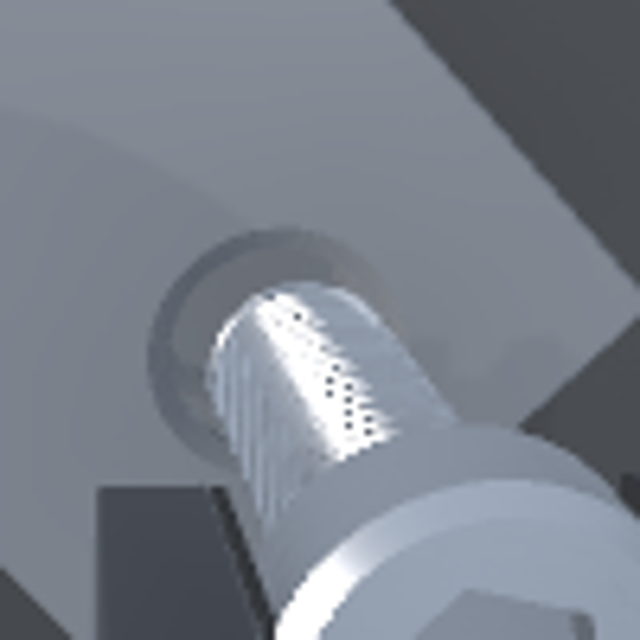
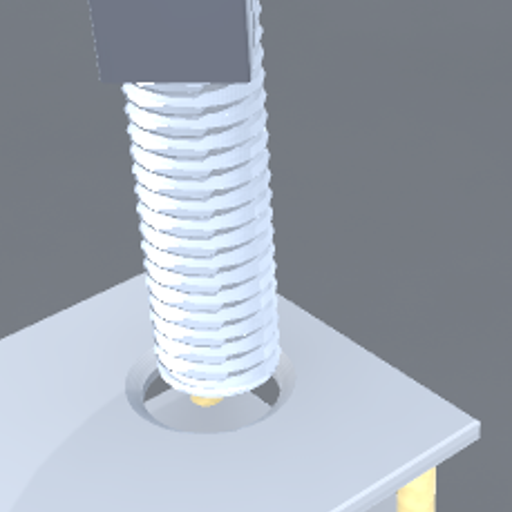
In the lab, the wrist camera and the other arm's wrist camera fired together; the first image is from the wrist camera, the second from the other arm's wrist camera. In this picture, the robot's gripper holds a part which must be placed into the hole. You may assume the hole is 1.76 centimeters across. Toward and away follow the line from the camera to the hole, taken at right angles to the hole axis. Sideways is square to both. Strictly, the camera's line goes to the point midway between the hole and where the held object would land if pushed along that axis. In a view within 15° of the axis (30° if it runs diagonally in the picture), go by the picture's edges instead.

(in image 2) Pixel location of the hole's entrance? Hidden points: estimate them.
(210,380)
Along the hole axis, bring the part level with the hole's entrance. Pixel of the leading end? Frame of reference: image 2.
(219,371)
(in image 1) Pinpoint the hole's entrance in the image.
(278,355)
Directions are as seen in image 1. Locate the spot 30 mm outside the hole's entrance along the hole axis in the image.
(337,465)
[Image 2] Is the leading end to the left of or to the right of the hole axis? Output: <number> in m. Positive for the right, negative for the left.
0.0012
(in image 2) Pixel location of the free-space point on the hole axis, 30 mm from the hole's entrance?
(191,173)
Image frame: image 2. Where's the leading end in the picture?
(218,362)
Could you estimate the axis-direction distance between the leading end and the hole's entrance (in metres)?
0.0014
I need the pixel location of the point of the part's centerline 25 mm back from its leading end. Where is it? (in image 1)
(354,462)
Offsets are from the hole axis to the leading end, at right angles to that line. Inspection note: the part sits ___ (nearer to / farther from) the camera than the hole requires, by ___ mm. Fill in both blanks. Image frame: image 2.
Farther from, 1.7 mm
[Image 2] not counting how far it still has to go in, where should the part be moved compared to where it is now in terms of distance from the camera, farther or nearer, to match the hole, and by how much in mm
nearer, 1.7 mm
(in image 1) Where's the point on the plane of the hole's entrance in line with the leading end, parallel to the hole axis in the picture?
(299,366)
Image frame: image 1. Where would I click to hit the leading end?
(302,371)
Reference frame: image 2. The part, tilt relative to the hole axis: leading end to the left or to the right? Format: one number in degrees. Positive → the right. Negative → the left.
0.0
